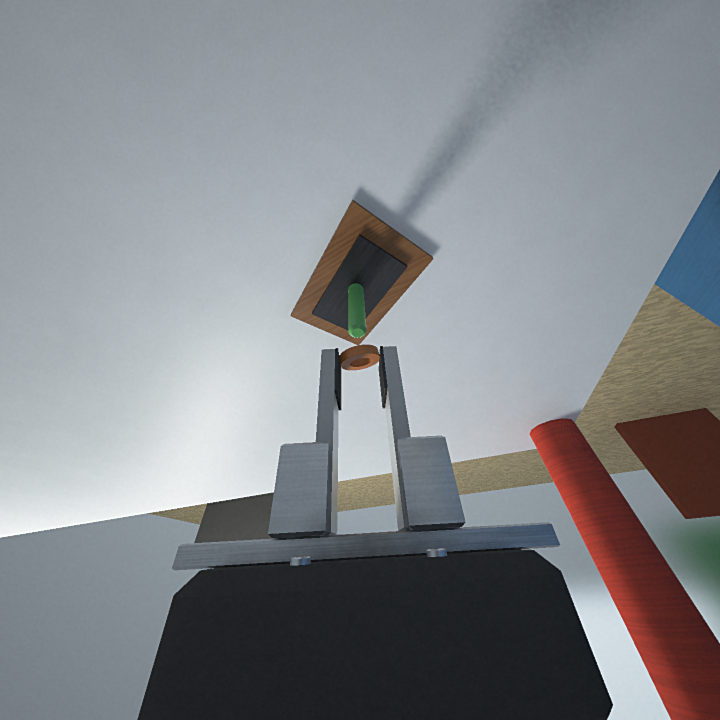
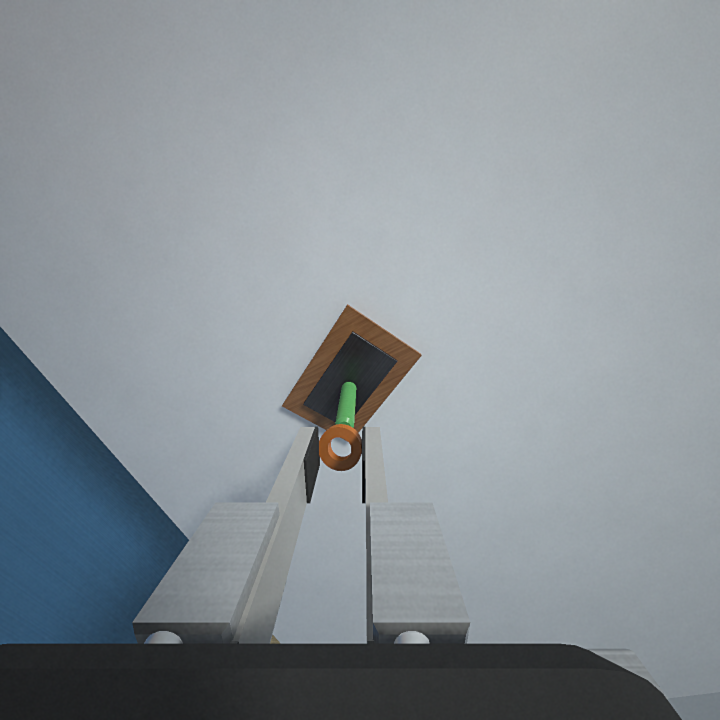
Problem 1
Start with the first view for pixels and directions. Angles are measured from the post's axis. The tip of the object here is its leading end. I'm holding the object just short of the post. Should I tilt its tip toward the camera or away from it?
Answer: Away from the camera.
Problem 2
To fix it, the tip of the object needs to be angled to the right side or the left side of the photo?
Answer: It needs to be angled to the right side.
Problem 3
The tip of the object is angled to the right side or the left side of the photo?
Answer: It is angled to the left side.
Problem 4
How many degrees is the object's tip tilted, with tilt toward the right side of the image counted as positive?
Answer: -9.3°
